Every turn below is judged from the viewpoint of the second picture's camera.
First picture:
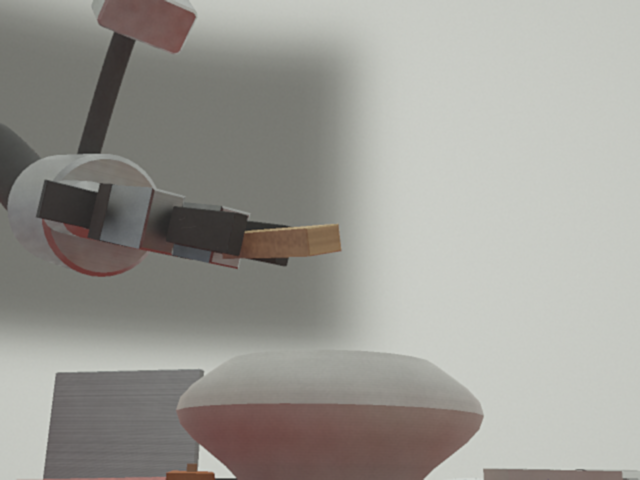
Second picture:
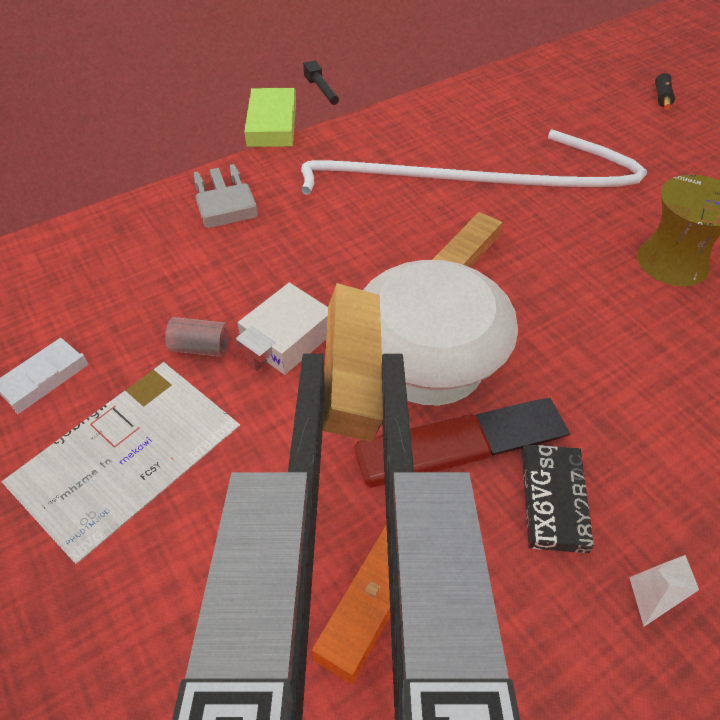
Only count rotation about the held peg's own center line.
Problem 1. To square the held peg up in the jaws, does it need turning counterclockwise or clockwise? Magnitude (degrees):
Counterclockwise, 18°
